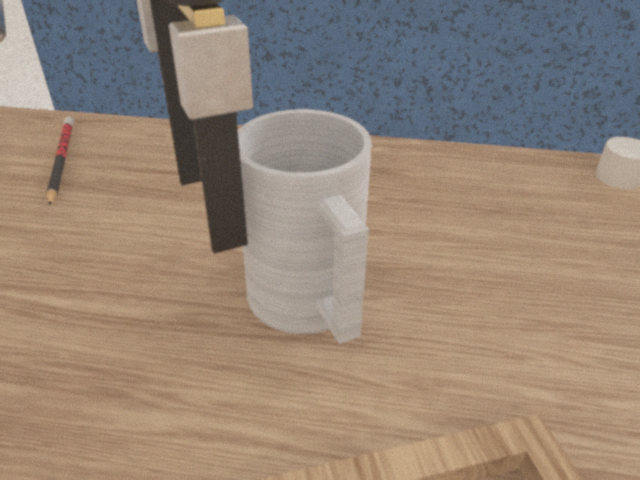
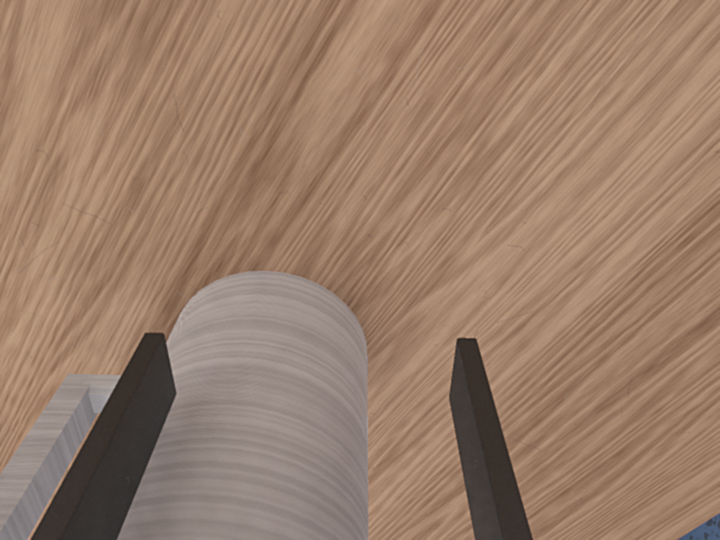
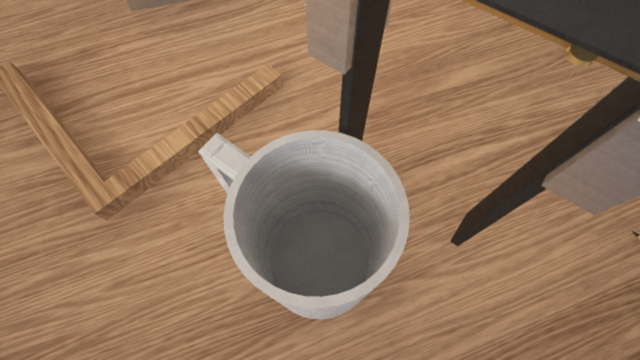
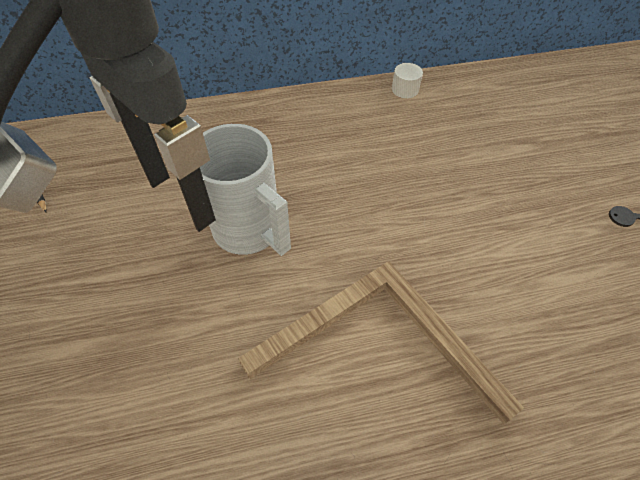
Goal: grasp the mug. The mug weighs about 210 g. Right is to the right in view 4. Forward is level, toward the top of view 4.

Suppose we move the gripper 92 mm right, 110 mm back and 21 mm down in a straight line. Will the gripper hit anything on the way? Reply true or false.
false
